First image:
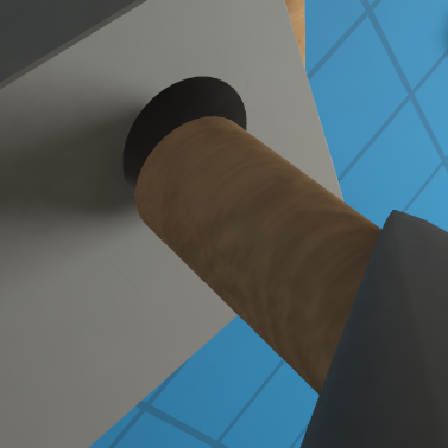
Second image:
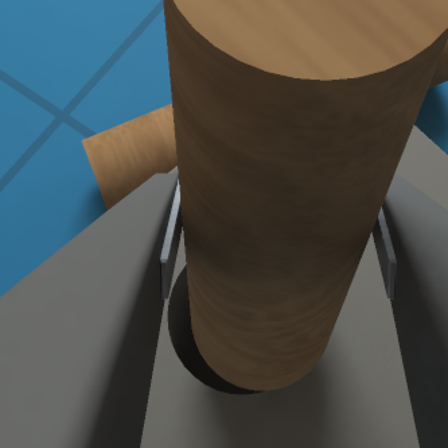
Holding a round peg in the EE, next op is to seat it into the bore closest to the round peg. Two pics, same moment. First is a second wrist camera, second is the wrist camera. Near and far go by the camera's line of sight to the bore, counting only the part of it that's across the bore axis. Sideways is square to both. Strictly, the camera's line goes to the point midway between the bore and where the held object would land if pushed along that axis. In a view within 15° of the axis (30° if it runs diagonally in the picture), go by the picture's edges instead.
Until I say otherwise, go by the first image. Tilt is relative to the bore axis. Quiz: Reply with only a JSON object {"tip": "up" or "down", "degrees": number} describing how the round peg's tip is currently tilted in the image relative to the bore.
{"tip": "up", "degrees": 2}

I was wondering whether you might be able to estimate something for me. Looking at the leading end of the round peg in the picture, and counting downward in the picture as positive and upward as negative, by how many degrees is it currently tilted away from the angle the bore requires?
-2°

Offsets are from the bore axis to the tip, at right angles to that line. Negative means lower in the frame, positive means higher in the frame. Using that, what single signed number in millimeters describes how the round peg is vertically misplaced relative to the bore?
-4 mm

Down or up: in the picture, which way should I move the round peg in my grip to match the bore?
up
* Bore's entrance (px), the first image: (188, 143)
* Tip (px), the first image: (195, 176)
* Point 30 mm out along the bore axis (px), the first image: (289, 214)
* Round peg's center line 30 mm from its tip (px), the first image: (299, 263)
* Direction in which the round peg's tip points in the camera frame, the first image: [-0.68, -0.41, 0.61]
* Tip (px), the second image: (261, 313)
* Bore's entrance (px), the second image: (243, 311)
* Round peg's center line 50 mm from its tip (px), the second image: (277, 201)
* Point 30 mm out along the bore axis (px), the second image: (239, 254)
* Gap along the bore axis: 8 mm
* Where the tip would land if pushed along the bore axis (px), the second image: (262, 325)
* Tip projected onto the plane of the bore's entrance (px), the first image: (172, 159)

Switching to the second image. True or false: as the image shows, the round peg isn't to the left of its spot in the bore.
True

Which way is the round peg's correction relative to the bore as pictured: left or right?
Left
